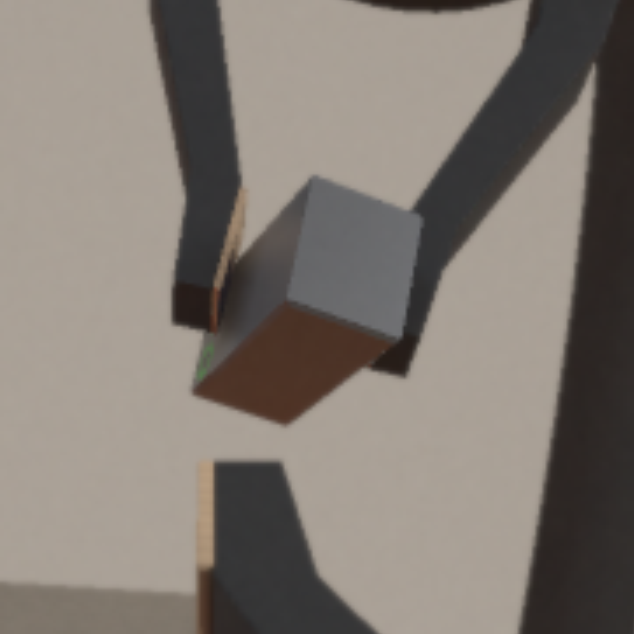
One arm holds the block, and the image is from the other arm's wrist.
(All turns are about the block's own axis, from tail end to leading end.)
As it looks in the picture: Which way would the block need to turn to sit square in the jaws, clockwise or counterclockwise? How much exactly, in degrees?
18° counterclockwise
